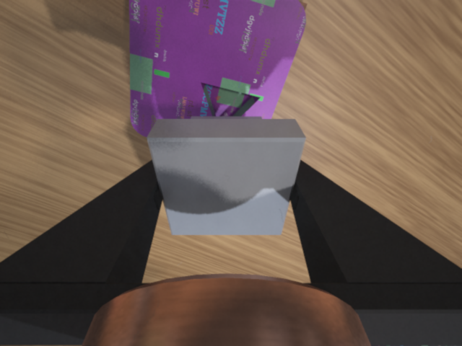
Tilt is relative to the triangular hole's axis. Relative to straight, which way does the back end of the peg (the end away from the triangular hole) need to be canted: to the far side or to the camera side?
Camera side
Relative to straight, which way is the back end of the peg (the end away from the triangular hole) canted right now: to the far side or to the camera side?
Far side
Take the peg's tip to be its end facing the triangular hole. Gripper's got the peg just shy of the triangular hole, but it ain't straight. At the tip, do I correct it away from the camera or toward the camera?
Away
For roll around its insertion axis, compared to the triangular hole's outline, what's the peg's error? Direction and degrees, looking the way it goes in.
Counterclockwise 13.6°
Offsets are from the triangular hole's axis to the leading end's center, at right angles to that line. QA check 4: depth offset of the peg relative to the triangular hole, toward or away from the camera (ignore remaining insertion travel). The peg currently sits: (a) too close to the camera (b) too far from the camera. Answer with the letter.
b
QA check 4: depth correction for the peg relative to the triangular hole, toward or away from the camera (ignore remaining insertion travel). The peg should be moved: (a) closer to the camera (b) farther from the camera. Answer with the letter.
a
